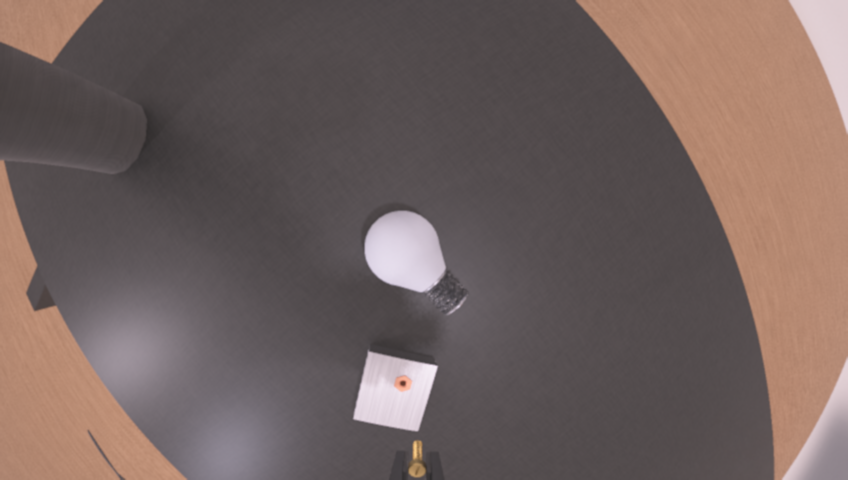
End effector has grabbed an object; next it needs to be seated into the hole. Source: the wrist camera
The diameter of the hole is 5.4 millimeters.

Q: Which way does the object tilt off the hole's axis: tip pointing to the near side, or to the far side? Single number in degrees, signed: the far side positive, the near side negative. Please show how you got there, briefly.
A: If it were straight, the object would be seen about 36° from end-on
It's seen about 32° from end-on
Its back end leans 36 - 32 = 4° to the near side, so its tip points to the far side
Final answer: 4
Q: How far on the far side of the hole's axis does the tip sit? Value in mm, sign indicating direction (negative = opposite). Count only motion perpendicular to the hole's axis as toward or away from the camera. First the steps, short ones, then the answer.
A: Tip at [417, 443], hole at [403, 384]
Gap along the axis ≈ 80.6 mm
Pushed straight in, it lands at [409, 386]
Its miss has a component of 3.5 px to the far side
Scale that way ≈ 1.09 px/mm
Offset = 3.5 / 1.09 = 3.2 mm
Final answer: 3.2
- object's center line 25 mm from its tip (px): [417, 467]
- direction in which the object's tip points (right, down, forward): [0.00, 0.01, 1.00]
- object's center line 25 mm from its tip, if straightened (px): [421, 469]
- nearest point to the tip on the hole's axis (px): [409, 440]
